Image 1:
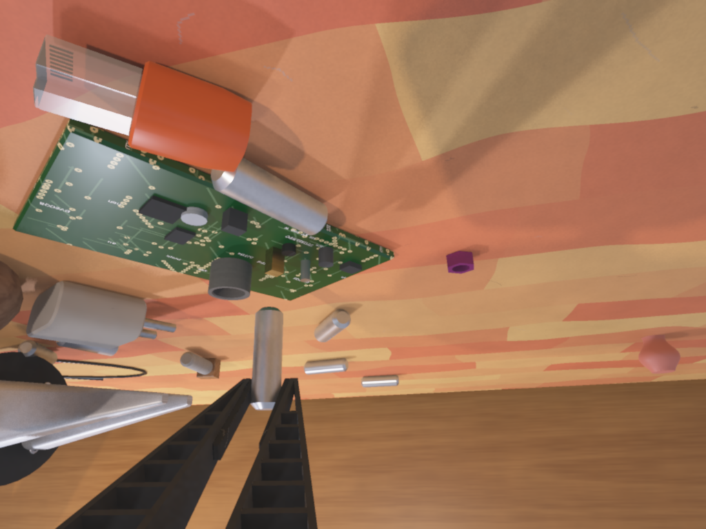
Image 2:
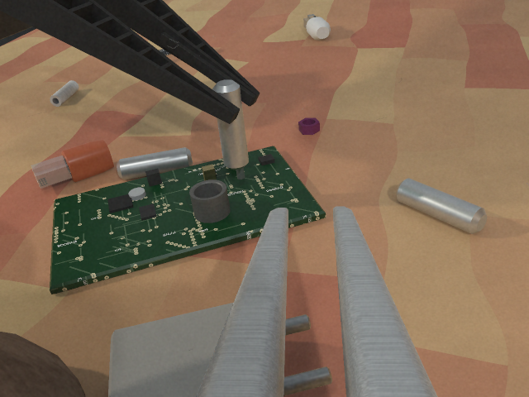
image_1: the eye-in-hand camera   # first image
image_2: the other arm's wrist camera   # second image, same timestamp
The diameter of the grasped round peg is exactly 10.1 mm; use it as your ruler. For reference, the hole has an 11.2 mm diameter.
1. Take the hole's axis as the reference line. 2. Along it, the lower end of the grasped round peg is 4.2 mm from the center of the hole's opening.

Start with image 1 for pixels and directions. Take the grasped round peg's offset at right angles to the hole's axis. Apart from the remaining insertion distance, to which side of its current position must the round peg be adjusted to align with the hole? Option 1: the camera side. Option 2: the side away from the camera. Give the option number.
1
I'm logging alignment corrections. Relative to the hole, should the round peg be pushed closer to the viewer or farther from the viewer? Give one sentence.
It should be pushed closer to the viewer.
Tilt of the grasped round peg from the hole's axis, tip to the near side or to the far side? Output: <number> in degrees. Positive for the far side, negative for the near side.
0
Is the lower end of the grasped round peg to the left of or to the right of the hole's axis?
right
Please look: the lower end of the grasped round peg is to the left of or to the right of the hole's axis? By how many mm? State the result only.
right, 14.7 mm
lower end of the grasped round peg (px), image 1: (269, 309)
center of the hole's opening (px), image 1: (229, 293)
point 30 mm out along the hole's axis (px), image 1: (221, 379)
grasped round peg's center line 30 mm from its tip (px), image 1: (266, 394)
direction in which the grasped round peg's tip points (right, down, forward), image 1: [-0.03, -0.92, 0.39]
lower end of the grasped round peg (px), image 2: (236, 165)
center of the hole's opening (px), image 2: (207, 189)
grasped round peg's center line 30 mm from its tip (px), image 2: (227, 95)
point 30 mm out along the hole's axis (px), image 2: (194, 119)
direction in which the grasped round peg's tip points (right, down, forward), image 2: [0.09, 0.83, 0.54]
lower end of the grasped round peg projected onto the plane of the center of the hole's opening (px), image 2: (238, 174)
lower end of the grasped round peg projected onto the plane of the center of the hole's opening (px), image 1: (270, 298)
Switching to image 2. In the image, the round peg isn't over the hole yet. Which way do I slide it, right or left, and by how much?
Left, 12.9 mm
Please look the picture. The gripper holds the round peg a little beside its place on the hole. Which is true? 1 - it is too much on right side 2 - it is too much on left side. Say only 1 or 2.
1
